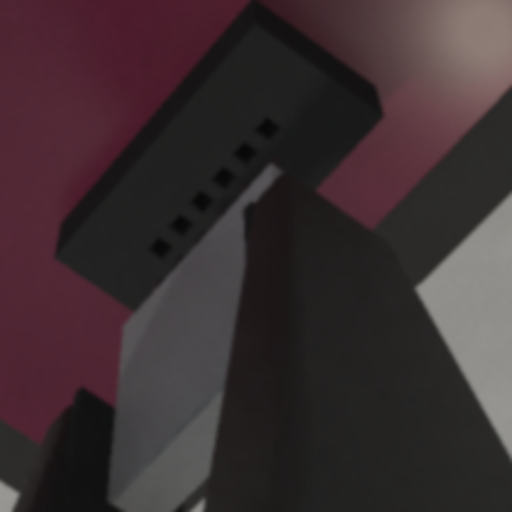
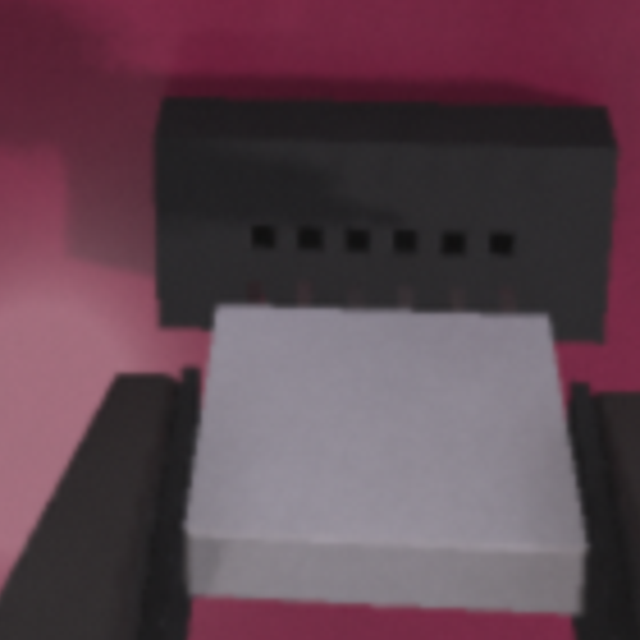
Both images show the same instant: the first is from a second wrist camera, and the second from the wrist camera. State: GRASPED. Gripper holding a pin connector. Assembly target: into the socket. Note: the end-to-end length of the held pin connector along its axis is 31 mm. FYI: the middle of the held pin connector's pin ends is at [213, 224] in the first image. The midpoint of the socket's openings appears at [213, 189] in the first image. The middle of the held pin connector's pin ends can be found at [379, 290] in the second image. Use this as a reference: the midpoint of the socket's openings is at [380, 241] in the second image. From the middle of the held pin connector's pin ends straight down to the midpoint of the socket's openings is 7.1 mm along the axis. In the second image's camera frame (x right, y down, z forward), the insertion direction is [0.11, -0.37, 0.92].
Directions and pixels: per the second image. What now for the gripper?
It's lined up and straight, so slide it straight in.
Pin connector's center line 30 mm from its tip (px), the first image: [216, 418]
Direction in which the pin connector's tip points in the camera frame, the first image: [0.11, -0.37, 0.92]
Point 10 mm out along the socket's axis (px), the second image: [381, 310]
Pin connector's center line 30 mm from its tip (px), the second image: [382, 558]
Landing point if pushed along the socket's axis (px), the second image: [379, 242]
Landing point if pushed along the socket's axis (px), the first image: [213, 189]
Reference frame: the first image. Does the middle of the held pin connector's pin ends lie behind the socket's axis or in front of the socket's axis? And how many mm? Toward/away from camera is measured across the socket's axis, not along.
In front, 0.1 mm
